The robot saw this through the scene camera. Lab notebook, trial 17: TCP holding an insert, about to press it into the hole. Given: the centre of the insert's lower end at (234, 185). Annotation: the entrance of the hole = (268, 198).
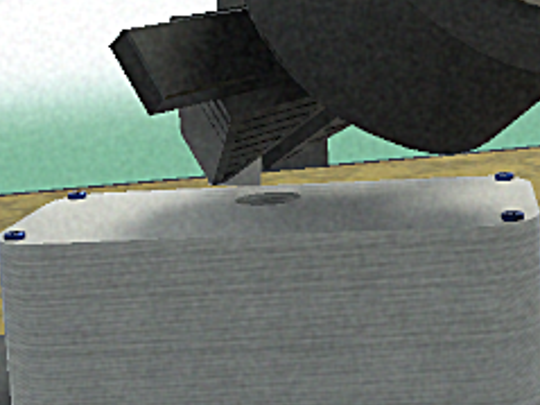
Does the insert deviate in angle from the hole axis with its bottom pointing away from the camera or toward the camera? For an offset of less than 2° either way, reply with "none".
toward
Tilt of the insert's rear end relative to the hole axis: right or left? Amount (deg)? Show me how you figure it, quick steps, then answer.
Bottom at (234, 185)
10 mm back along its center line: (235, 141)
If it were straight, that would be at (231, 141)
The difference has a component of 4.7 px right
At about 4.44 px/mm, that's 4.7 / 4.44 = 1.1 mm
Its rear end leans asin(1.1 / 10) = 6° that way, so its bottom points left
Answer: right, 6°
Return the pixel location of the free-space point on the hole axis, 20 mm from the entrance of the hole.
(261, 108)
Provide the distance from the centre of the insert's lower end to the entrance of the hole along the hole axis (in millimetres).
2.3 mm
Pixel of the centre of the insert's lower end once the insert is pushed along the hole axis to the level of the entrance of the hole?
(235, 195)
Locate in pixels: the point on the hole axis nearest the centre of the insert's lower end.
(267, 188)
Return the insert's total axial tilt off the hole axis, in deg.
11°
